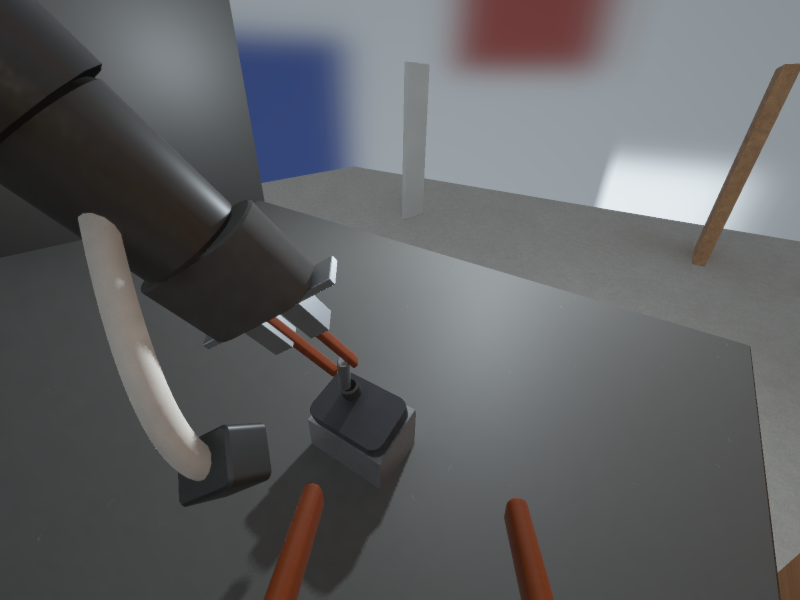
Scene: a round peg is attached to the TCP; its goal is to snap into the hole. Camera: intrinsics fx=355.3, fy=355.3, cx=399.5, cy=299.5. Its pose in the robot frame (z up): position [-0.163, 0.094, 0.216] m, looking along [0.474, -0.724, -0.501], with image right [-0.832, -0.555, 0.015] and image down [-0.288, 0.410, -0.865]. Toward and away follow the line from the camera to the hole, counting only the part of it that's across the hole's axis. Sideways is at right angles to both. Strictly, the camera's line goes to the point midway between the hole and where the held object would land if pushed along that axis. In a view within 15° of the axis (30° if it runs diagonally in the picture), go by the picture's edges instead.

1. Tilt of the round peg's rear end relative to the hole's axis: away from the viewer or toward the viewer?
toward
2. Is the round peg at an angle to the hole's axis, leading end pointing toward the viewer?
no
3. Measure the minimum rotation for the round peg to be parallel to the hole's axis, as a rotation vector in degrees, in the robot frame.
[-7, 11, -3]
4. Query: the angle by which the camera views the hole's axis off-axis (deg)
36
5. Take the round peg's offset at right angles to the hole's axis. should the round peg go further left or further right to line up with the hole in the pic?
further right
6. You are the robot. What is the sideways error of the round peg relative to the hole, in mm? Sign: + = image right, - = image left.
-3.6 mm
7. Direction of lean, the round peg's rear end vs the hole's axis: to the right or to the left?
right
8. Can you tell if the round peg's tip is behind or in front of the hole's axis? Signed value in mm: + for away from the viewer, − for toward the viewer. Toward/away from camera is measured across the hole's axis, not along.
-2.5
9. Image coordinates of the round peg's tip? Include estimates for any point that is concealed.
(344, 385)
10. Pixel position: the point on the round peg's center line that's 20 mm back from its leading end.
(344, 373)
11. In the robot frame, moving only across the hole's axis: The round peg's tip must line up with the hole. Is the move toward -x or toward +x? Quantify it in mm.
0.3 mm +x
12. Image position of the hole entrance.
(348, 385)
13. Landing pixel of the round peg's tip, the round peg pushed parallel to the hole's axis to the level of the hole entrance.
(346, 389)
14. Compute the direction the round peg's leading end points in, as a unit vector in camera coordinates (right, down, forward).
[-0.08, 0.71, 0.70]
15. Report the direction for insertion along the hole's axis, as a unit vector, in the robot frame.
[0.00, -0.29, -0.96]
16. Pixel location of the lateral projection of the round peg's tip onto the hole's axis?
(347, 381)
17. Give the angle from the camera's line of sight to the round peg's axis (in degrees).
32
